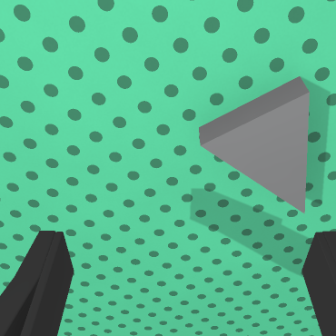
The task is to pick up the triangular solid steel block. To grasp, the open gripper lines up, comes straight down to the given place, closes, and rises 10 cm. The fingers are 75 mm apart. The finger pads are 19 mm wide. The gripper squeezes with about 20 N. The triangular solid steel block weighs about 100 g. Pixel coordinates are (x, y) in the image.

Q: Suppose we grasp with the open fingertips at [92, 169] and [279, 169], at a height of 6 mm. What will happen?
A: A finger hits the triangular solid steel block on the way in.
